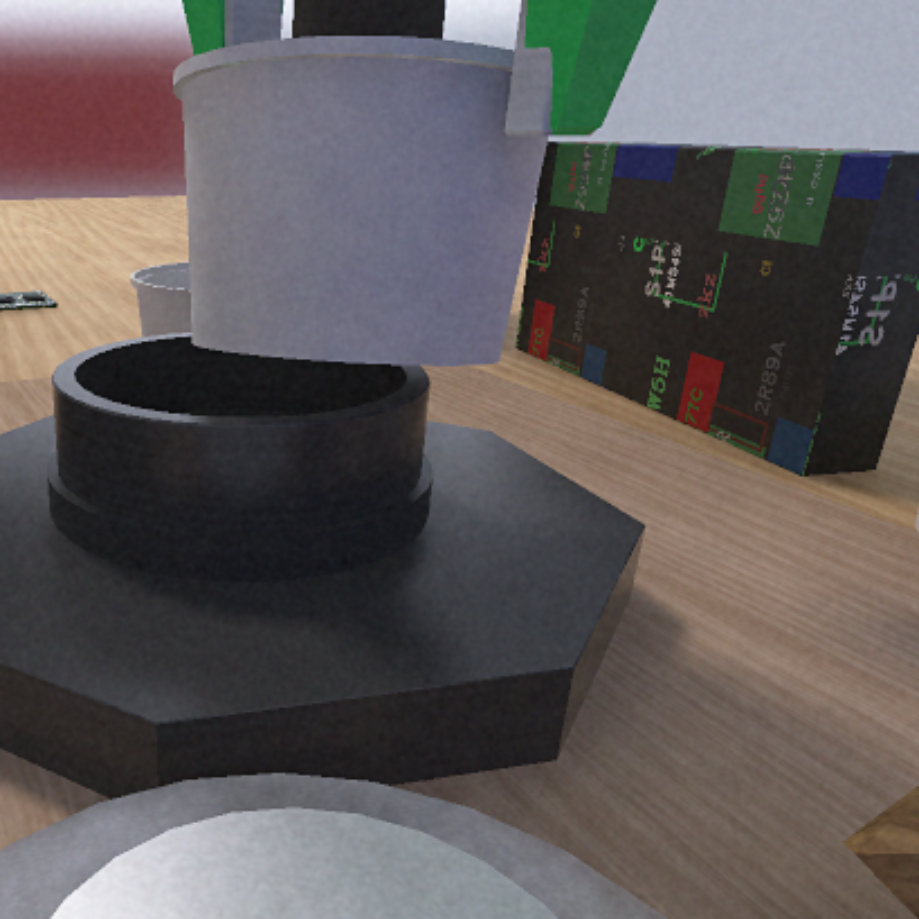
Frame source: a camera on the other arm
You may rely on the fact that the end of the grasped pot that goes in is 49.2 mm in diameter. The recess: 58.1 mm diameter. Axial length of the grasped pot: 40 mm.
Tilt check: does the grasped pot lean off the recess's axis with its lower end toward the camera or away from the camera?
toward
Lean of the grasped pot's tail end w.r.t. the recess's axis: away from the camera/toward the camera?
away
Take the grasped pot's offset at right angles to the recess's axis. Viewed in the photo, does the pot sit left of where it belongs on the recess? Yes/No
No
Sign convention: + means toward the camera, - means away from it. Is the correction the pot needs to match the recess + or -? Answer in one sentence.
The correction is -.
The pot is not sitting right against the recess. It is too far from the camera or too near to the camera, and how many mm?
Too near to the camera, by 9.2 mm.
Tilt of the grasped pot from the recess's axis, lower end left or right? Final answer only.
left
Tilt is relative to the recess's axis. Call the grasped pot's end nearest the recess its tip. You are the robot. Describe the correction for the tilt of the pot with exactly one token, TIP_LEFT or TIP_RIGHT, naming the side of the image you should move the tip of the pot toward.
TIP_RIGHT
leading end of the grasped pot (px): (342, 350)
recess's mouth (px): (239, 369)
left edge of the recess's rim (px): (78, 365)
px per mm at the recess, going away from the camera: 1.4
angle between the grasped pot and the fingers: 9°
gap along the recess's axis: 5.8 mm
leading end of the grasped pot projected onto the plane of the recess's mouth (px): (340, 384)
